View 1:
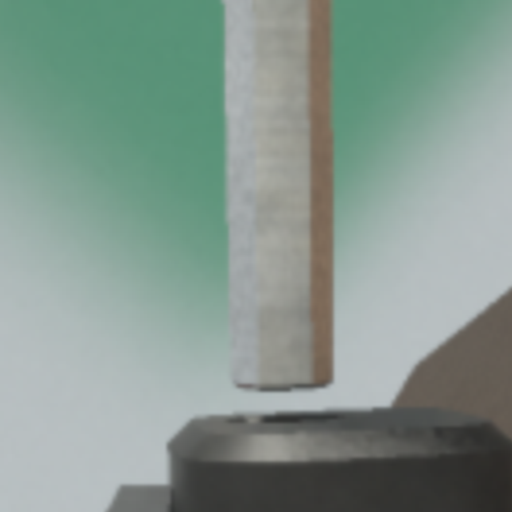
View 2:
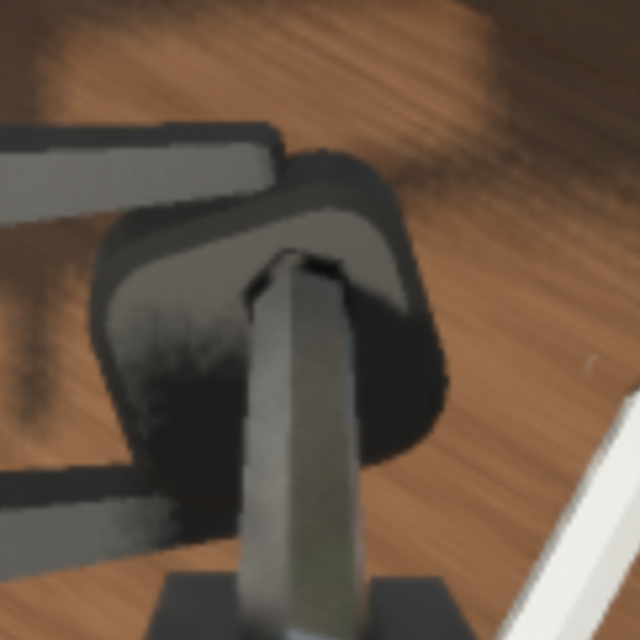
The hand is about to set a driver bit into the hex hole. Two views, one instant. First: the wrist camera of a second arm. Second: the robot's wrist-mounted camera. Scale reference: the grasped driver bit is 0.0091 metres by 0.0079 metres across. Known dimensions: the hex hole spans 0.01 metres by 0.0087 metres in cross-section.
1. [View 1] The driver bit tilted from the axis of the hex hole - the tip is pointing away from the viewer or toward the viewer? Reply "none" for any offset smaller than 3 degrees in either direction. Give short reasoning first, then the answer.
If it were straight, the driver bit would be seen about 87° from end-on
It's seen about 85° from end-on
Its back end leans 87 - 85 = 2° toward the viewer, so its tip points away from the viewer
Answer: none
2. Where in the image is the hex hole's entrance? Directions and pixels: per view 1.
x=282, y=418
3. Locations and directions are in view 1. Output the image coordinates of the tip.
x=282, y=387
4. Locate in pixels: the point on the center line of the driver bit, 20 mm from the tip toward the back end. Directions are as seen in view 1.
x=279, y=154
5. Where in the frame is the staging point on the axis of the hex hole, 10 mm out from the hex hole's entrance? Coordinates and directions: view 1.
x=278, y=304
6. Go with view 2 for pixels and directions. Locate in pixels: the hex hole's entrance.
x=300, y=304
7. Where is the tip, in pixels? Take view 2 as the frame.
x=302, y=314
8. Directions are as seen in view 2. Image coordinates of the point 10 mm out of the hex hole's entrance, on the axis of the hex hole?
x=304, y=335
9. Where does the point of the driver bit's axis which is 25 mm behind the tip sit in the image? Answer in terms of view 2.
x=302, y=406
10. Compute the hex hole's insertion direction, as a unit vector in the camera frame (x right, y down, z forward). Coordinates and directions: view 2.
[-0.01, -0.39, 0.92]
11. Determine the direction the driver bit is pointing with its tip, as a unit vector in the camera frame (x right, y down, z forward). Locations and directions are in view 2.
[0.03, -0.42, 0.91]
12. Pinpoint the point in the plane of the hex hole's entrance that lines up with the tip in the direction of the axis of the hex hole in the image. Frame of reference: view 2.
x=301, y=306
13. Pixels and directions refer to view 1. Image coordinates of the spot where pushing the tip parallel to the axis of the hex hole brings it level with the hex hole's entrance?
x=283, y=418
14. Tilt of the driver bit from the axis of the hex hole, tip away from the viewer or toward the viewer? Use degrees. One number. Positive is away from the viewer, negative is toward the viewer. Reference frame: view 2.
-1
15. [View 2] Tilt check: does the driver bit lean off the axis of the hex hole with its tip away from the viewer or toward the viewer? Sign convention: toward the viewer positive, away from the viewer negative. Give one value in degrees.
+1
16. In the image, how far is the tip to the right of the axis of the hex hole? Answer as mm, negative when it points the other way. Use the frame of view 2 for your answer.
0.0
